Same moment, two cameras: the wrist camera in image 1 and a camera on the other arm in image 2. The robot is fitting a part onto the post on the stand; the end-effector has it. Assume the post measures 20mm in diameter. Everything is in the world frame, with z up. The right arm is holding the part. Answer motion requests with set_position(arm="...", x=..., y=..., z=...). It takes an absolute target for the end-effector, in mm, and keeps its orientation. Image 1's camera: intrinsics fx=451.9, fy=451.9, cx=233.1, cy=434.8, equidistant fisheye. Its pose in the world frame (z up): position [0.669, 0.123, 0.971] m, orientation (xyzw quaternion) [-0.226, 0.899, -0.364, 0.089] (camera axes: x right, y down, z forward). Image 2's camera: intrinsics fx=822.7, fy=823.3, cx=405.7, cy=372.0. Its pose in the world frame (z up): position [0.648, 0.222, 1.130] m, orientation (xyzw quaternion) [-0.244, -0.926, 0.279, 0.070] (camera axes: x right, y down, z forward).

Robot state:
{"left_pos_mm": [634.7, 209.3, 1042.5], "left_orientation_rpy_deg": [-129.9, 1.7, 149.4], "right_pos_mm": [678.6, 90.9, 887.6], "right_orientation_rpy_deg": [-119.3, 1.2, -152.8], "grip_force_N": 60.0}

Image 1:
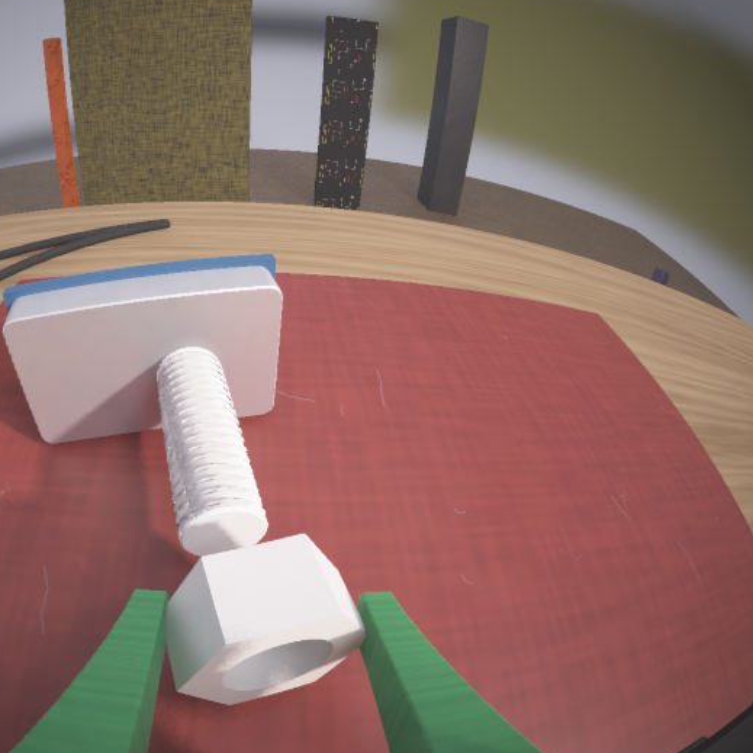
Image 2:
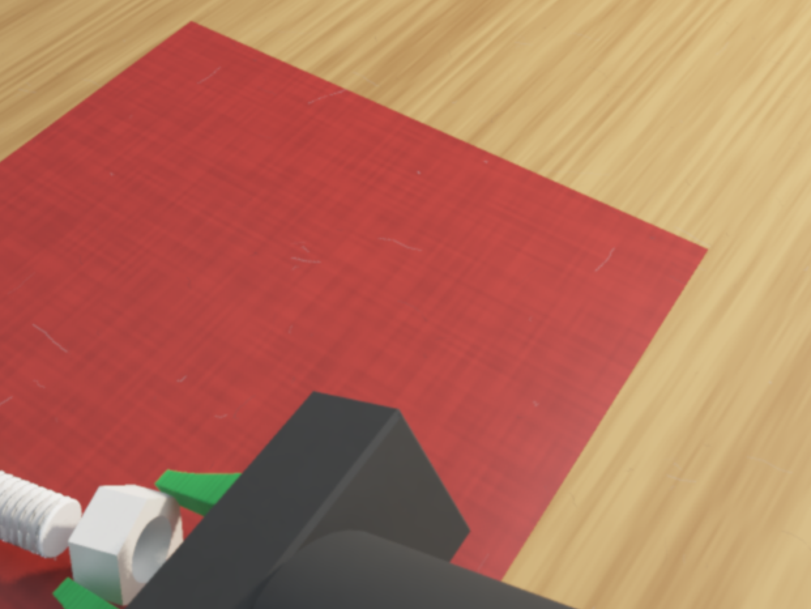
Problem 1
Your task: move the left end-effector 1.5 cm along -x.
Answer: set_position(arm="left", x=619.7, y=209.3, z=1042.5)
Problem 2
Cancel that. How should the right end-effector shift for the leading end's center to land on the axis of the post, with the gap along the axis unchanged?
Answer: set_position(arm="right", x=680.8, y=92.7, z=887.5)
